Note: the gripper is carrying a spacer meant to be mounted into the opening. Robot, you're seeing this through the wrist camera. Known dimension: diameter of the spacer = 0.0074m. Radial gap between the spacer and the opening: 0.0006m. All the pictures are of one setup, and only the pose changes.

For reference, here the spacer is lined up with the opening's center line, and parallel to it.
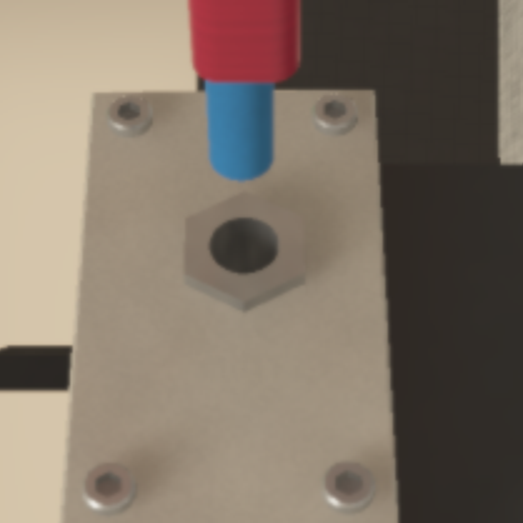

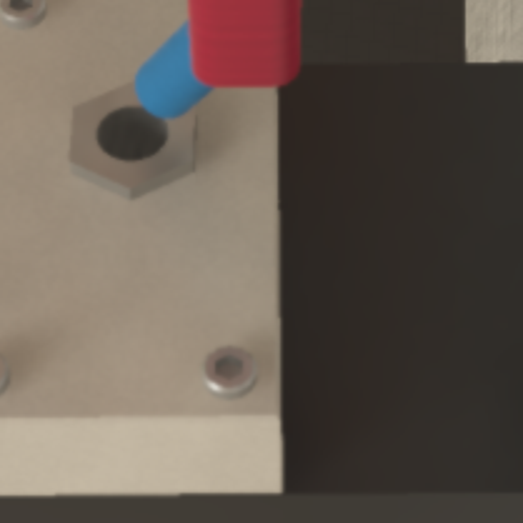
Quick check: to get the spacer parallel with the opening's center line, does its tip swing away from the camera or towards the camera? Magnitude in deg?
Towards, 24°
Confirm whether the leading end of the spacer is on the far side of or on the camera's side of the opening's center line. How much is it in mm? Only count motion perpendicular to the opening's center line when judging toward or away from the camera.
Camera's side, 0.6 mm
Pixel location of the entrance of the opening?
[132, 133]

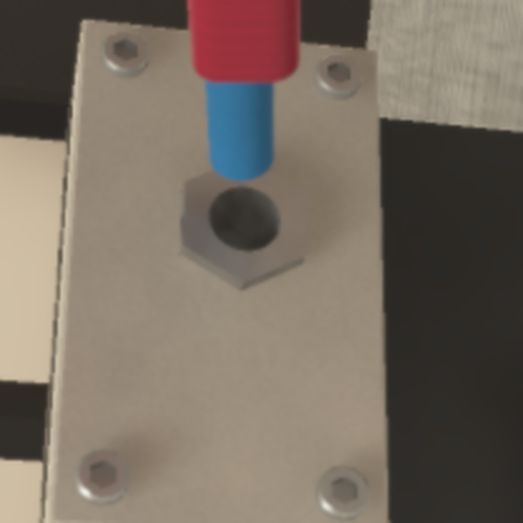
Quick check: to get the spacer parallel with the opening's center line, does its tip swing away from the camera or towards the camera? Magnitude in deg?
Away, 6°
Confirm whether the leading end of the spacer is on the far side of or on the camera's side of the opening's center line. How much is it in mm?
Far side, 2.6 mm
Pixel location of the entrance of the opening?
[245, 218]

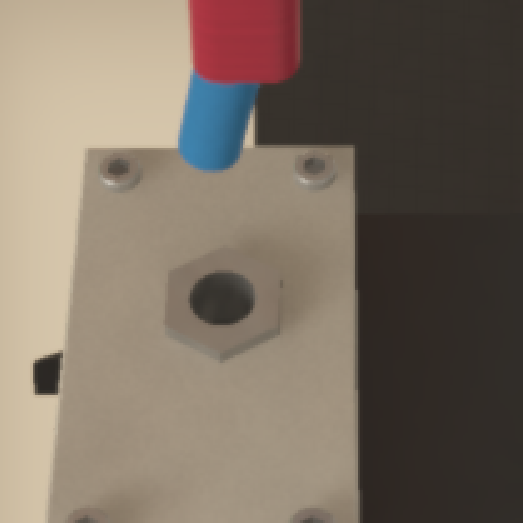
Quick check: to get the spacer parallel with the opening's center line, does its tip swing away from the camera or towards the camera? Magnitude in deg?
Towards, 4°
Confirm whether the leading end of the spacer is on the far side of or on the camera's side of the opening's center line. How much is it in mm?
Far side, 0.3 mm
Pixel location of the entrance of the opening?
[222, 298]

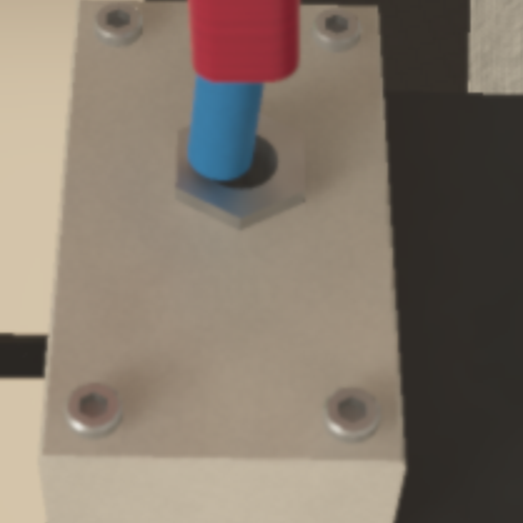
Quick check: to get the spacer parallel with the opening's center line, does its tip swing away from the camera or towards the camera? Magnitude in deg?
0°
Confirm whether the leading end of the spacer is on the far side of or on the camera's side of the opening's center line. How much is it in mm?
Camera's side, 0.2 mm
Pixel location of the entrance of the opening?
[240, 160]

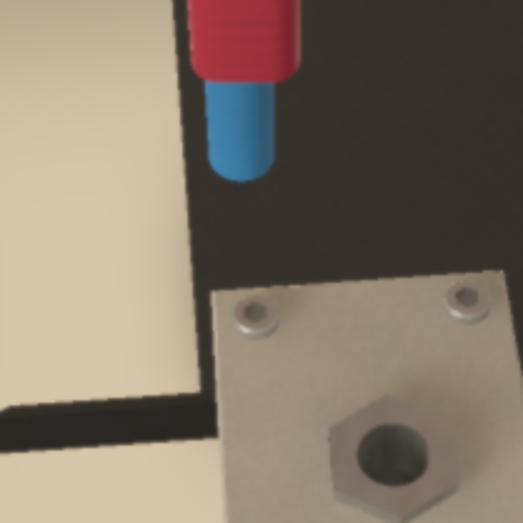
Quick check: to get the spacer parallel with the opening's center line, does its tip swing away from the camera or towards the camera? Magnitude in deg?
Towards, 1°
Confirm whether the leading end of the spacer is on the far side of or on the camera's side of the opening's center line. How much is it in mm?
Far side, 24.5 mm
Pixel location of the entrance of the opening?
[393, 454]

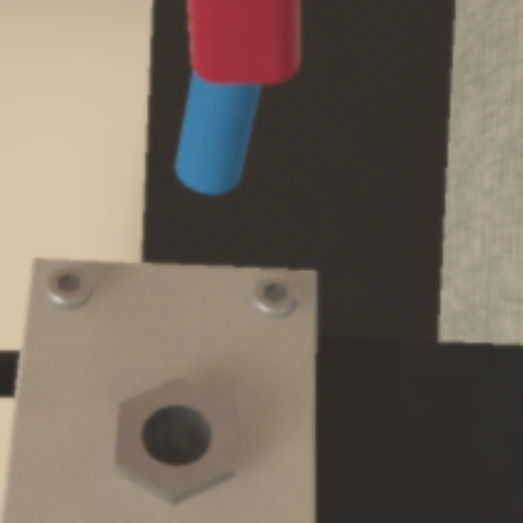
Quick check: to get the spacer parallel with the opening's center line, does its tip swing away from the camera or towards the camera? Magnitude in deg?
Away, 7°
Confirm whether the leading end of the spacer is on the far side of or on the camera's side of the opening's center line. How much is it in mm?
Far side, 17.0 mm
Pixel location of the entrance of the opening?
[176, 435]

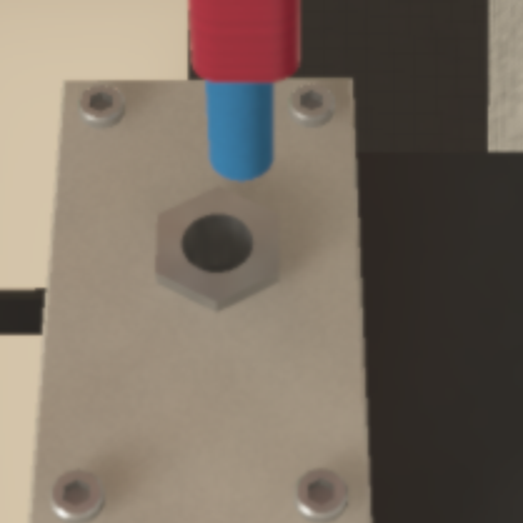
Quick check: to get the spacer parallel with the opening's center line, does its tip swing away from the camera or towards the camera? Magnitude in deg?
Away, 2°
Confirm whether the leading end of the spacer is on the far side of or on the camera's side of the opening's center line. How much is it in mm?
Far side, 2.8 mm
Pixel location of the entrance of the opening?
[217, 242]
